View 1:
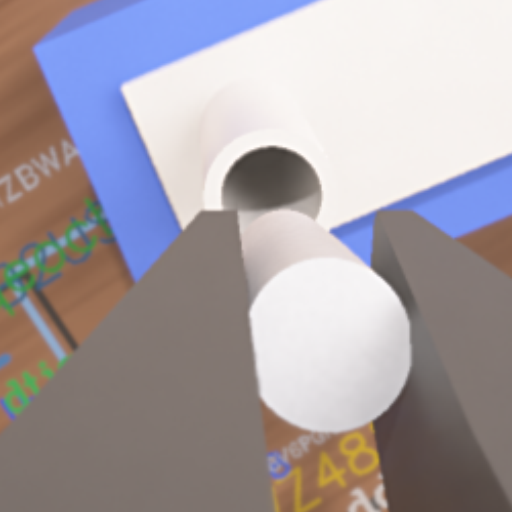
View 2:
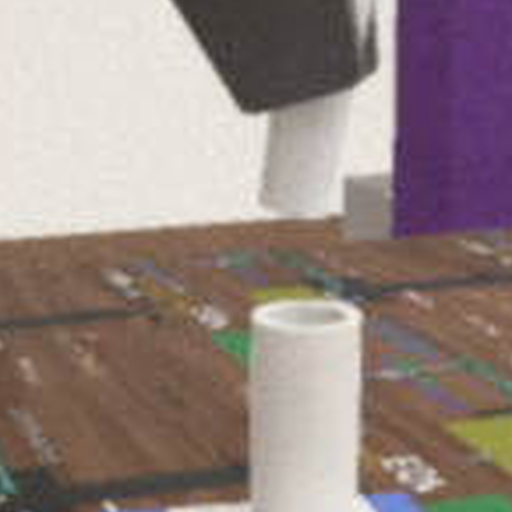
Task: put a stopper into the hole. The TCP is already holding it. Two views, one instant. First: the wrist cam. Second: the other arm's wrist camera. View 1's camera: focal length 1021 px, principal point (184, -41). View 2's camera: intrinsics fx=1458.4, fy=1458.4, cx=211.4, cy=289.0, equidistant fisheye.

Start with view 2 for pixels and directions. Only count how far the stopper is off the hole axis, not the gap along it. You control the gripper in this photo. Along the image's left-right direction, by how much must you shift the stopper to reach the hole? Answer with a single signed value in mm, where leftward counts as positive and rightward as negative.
-2 mm
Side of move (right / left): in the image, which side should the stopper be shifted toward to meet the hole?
Right
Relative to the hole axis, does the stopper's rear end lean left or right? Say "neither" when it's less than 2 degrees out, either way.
right
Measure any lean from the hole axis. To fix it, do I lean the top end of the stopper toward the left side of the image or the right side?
Left side
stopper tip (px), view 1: (284, 260)
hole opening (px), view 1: (271, 195)
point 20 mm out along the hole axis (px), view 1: (288, 253)
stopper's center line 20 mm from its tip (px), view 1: (307, 303)
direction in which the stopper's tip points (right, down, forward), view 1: [0.01, 0.11, 0.99]
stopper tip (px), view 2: (292, 208)
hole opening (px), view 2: (306, 315)
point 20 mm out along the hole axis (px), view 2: (307, 178)
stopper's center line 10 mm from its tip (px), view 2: (304, 140)
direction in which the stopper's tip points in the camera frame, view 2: [-0.16, 0.95, 0.28]
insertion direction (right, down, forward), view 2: [0.00, 0.97, 0.25]
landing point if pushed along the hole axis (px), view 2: (291, 314)
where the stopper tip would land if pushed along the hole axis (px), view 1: (271, 214)
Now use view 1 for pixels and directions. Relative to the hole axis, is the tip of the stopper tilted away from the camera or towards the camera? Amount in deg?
9 degrees away
